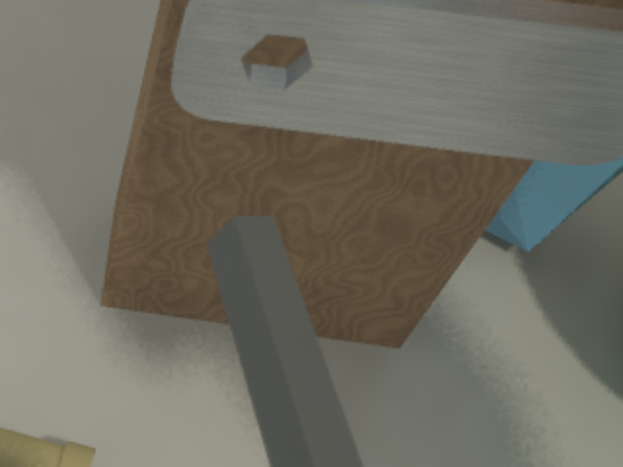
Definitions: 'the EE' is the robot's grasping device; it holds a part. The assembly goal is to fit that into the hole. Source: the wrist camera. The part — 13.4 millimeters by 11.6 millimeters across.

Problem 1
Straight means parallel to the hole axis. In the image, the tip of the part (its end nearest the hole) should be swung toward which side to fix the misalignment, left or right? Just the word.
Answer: right

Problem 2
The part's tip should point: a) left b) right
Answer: b

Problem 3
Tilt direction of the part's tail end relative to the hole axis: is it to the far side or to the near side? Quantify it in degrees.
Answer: 12° to the near side

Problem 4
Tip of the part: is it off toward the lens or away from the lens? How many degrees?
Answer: Away from the lens, 12°

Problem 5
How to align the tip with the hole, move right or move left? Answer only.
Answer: Right

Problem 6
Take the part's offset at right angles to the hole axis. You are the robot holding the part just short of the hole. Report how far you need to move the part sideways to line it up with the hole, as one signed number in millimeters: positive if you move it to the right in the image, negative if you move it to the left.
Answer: +3.4 mm

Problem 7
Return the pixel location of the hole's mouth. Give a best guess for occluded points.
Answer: [276, 62]

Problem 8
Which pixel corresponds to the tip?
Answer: [244, 244]

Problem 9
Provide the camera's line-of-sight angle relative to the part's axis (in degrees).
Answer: 39

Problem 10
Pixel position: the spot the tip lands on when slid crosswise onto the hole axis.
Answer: [264, 247]

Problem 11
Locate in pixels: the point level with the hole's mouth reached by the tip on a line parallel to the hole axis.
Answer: [258, 60]
